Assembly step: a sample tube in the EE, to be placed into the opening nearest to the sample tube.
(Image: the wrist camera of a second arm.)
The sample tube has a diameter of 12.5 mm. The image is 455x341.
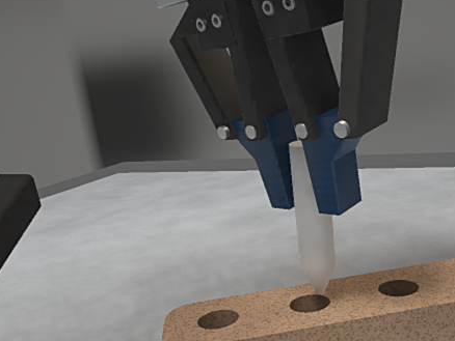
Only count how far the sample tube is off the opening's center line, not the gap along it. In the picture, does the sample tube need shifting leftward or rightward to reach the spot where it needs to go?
It needs shifting leftward.

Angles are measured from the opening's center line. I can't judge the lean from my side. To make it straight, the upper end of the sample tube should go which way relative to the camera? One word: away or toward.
away

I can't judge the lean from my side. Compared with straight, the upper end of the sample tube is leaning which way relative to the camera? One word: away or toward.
toward

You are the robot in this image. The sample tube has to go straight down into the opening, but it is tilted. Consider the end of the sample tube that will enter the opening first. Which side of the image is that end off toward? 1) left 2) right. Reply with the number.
1
